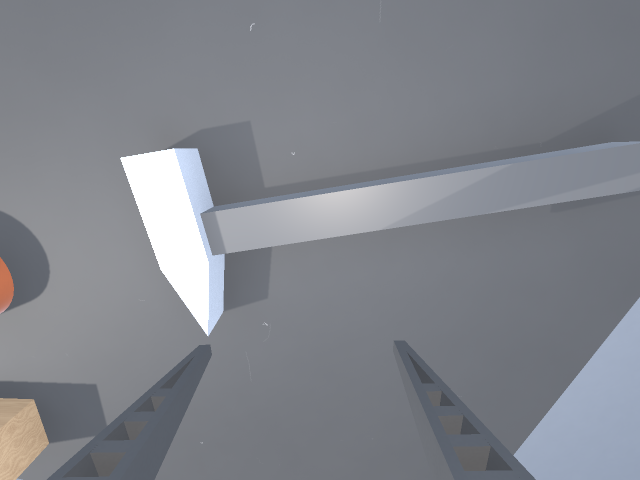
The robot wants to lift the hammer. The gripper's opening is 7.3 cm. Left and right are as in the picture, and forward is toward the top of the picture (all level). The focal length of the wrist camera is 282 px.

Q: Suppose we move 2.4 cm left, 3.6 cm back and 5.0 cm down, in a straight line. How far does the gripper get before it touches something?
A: All the way

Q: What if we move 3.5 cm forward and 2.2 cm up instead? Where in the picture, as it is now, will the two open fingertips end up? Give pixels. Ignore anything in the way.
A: (169, 300) and (421, 294)

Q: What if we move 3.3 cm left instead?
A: (129, 349) and (310, 345)
